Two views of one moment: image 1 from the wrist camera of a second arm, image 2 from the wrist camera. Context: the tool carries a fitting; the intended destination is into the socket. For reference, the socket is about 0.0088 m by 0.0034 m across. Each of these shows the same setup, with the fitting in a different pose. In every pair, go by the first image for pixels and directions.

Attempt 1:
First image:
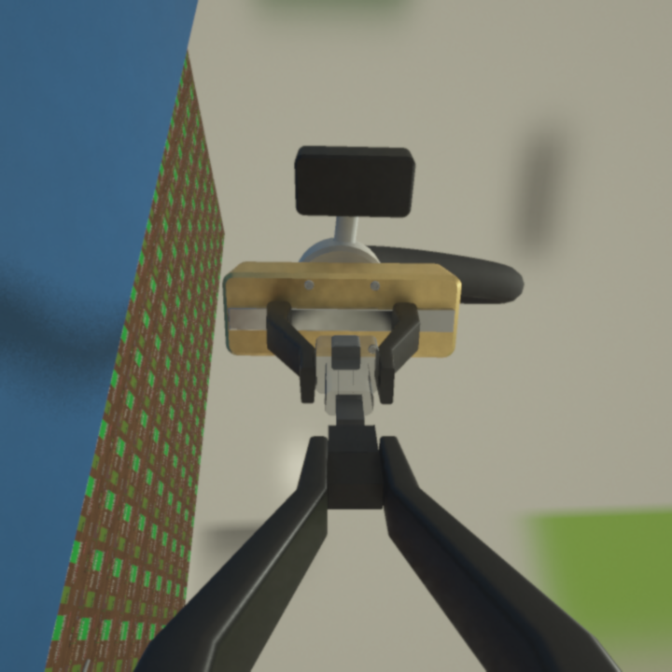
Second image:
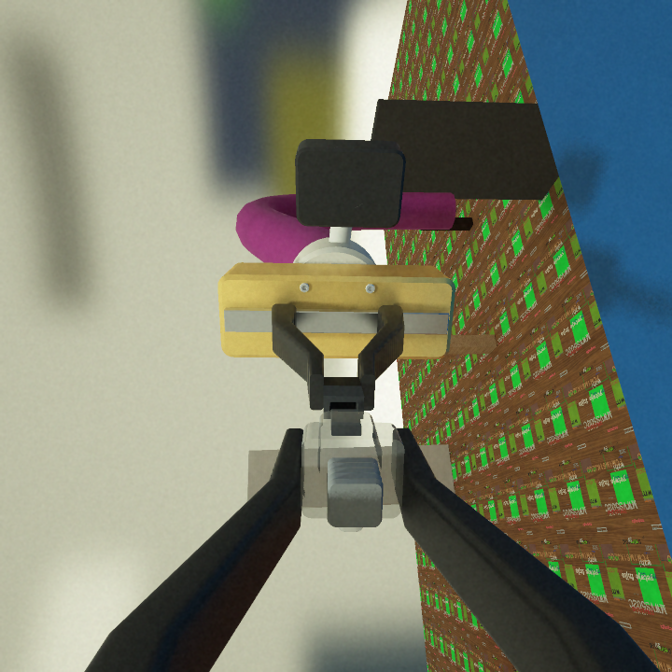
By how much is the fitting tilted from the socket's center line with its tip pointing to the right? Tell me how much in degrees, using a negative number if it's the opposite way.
0
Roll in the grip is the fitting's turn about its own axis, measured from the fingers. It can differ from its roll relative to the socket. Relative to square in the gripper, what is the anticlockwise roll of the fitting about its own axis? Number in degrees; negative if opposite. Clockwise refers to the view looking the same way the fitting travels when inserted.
-1
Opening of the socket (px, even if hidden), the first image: (351, 436)
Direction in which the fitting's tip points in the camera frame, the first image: [0.01, 0.41, -0.91]

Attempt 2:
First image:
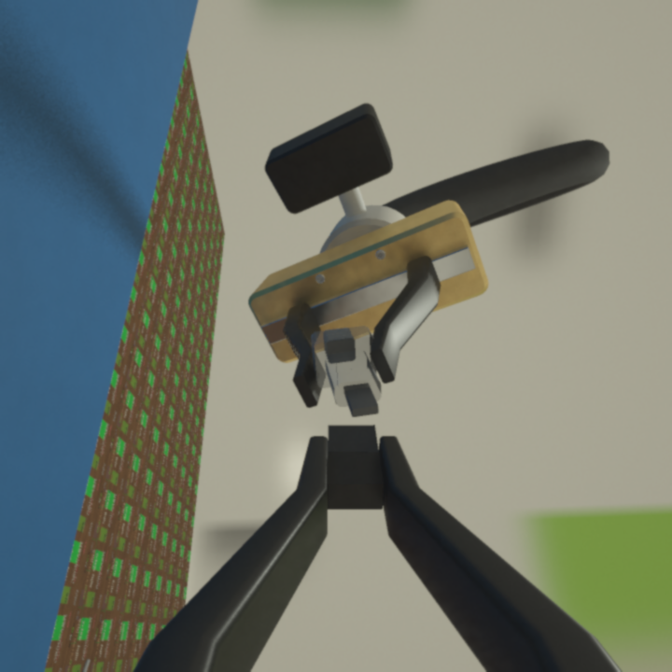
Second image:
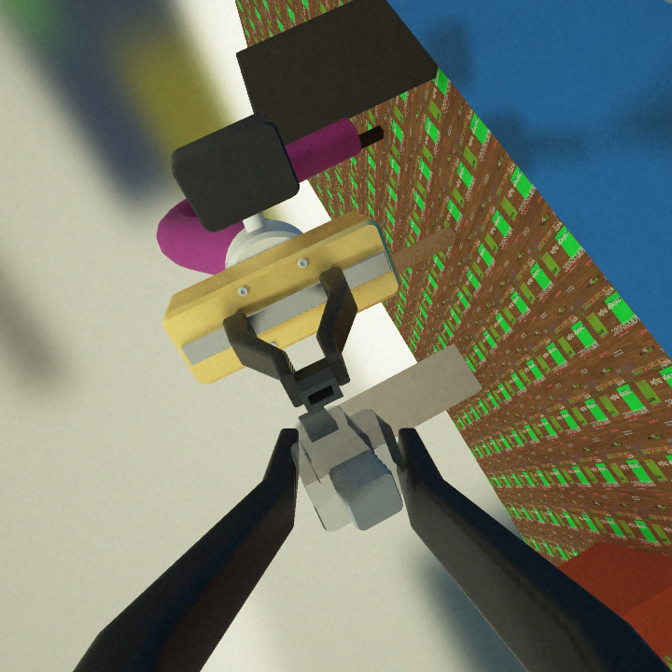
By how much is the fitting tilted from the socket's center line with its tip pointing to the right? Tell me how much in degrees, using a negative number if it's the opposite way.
9
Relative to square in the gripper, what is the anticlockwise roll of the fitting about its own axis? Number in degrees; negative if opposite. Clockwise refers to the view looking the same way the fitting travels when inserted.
22
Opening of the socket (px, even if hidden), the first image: (351, 436)
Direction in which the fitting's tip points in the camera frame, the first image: [0.16, 0.40, -0.90]

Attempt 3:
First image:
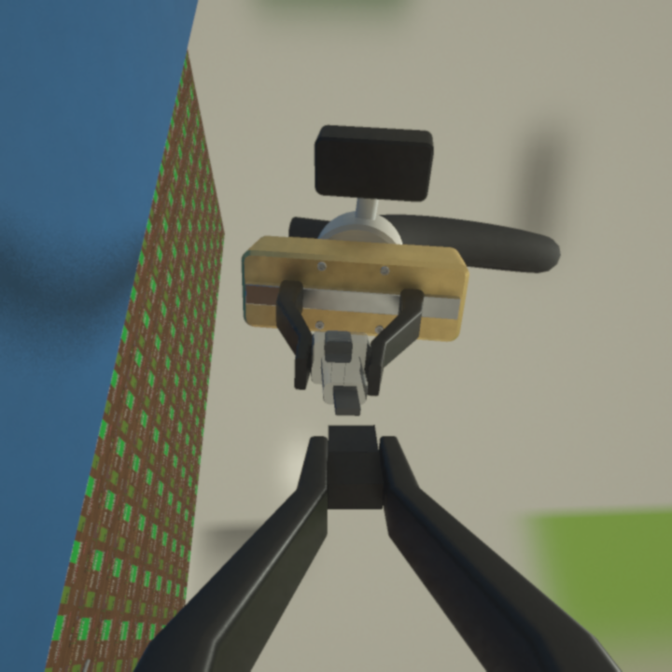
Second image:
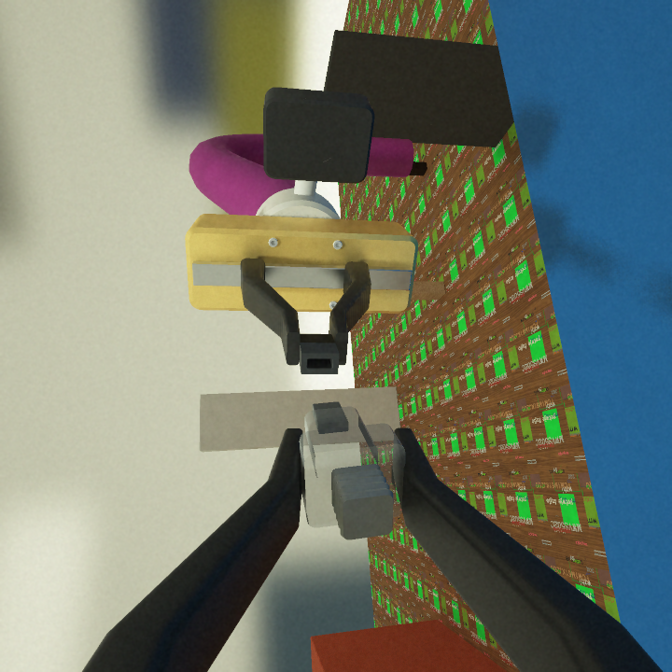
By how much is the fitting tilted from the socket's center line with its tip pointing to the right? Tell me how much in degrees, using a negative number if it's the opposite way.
3
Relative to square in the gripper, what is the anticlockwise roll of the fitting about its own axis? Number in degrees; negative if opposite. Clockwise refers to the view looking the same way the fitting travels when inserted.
2
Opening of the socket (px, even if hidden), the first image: (351, 436)
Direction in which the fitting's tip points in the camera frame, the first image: [0.07, 0.43, -0.90]

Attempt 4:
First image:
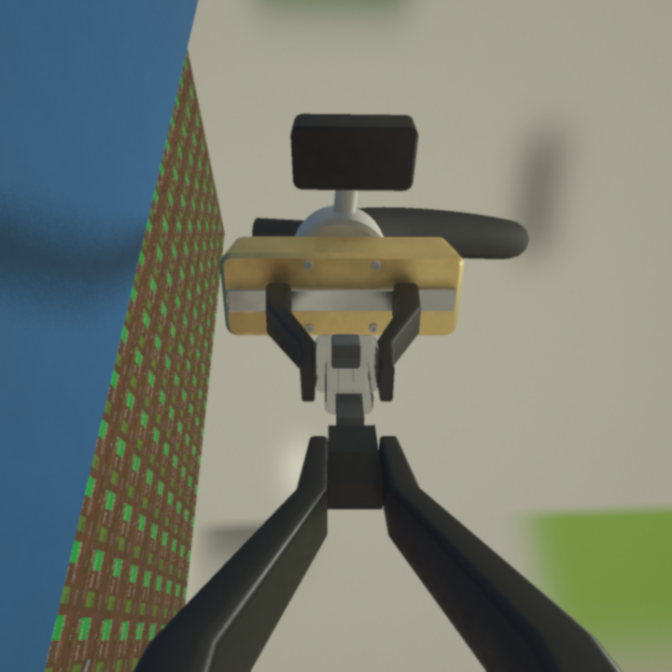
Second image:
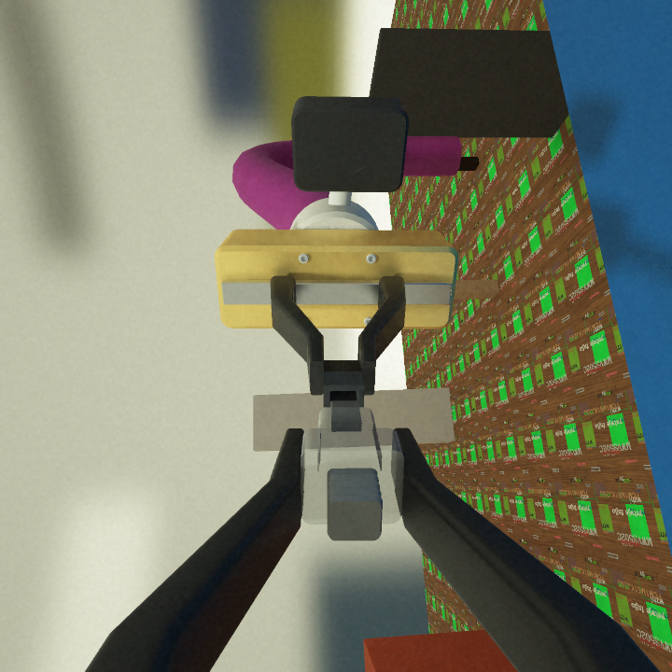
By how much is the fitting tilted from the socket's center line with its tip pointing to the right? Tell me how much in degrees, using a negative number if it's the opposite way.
0
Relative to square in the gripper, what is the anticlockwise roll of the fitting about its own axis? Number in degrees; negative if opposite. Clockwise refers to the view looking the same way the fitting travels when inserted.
0
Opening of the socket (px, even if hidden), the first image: (351, 436)
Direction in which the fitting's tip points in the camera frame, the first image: [0.01, 0.41, -0.91]

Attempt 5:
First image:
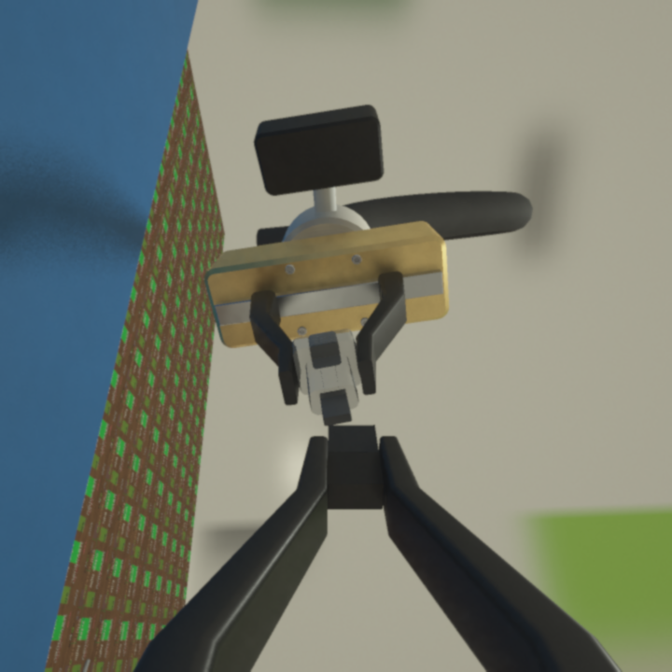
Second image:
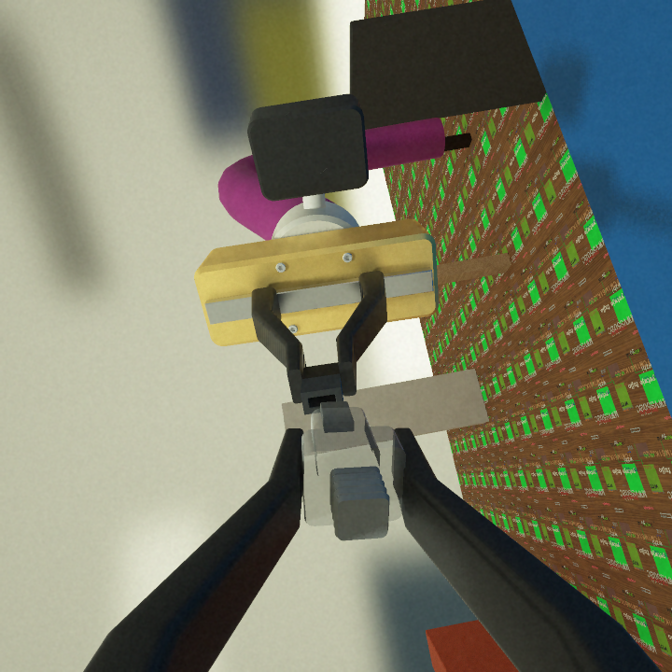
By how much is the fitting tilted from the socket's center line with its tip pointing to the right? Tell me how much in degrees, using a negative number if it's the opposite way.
5
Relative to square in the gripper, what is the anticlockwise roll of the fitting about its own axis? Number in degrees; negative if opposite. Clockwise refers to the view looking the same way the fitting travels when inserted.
0
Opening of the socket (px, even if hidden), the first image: (351, 436)
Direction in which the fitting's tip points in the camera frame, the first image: [0.10, 0.40, -0.91]
